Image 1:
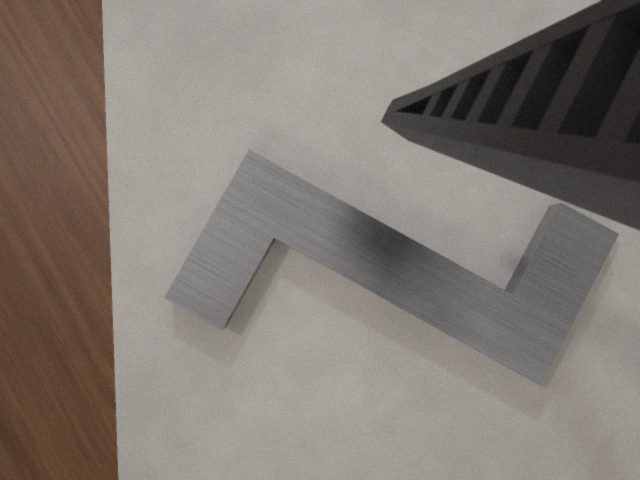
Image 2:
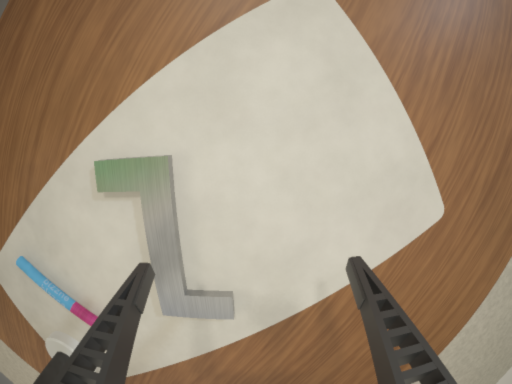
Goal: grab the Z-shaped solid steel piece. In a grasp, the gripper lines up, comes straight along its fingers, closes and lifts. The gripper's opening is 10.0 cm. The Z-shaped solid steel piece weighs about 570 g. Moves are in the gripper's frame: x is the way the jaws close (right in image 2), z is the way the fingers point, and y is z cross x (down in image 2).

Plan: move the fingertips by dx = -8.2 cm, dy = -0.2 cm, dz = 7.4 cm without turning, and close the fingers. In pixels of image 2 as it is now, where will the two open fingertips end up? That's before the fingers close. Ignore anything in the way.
(92, 194) and (204, 188)

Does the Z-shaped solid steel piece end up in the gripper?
No.
